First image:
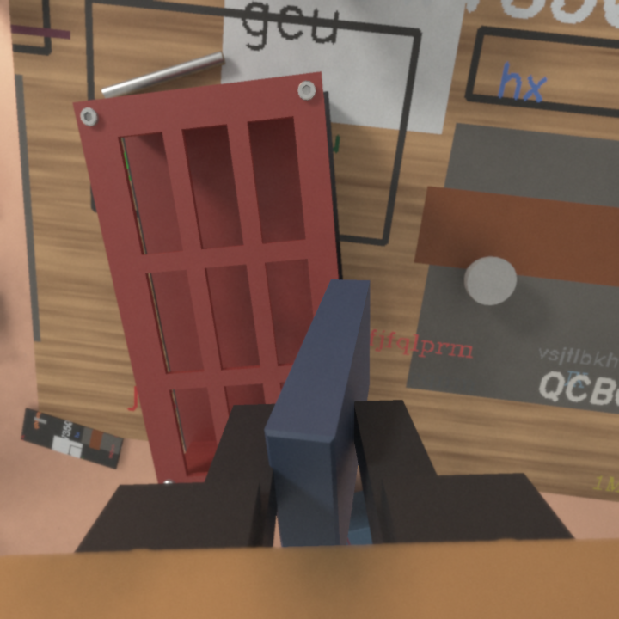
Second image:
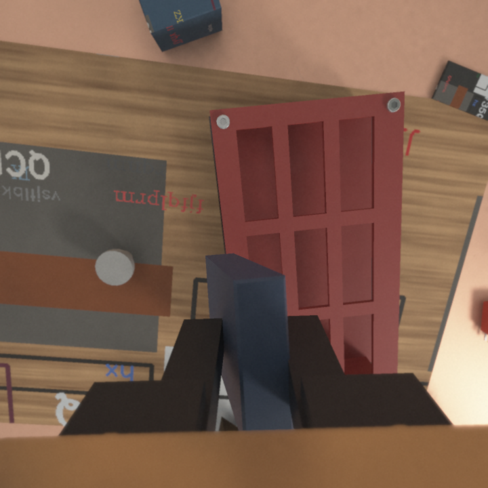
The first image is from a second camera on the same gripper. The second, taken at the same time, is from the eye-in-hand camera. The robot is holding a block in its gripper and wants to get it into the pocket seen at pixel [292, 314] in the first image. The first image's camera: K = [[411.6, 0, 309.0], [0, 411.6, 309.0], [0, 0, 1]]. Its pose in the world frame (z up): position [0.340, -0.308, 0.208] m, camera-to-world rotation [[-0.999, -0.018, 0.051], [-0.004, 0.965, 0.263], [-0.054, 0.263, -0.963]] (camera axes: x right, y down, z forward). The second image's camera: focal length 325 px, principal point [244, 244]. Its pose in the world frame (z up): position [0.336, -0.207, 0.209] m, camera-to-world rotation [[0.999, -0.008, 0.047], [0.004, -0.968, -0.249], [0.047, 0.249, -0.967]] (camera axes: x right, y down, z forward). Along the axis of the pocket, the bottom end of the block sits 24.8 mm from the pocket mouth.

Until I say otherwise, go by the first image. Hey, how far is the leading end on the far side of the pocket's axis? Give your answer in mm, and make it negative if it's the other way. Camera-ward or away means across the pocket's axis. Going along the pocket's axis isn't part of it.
-3.2

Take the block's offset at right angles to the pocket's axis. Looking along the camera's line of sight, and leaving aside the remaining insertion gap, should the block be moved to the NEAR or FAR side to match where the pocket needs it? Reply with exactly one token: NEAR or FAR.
FAR

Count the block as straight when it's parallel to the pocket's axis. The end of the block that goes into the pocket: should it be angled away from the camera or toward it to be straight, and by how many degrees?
Away from the camera, 12.4°

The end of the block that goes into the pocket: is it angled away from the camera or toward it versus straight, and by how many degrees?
Toward the camera, 12.4°

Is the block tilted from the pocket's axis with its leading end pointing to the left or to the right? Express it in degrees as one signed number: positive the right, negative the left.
+8.2

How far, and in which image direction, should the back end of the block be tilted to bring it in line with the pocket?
8.2° to the right

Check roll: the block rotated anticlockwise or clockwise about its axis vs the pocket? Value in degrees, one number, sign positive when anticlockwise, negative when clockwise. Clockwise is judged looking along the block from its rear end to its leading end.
-3.5

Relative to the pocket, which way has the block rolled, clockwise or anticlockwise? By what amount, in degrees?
3.5 degrees clockwise
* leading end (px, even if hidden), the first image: [351, 332]
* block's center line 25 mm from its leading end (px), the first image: [340, 377]
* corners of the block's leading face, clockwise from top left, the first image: [333, 280], [367, 281], [367, 379], [337, 377]
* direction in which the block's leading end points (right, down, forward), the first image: [0.21, -0.44, 0.87]
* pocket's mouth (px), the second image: [266, 275]
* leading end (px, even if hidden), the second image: [222, 298]
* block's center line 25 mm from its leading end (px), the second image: [232, 313]
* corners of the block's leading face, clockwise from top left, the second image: [206, 256], [231, 254], [237, 338], [212, 341]
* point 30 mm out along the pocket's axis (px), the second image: [274, 299]
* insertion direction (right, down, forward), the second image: [-0.05, -0.25, 0.97]
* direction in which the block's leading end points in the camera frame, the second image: [-0.21, -0.05, 0.98]
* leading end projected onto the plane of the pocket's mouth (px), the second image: [223, 278]
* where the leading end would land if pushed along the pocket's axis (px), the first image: [348, 312]
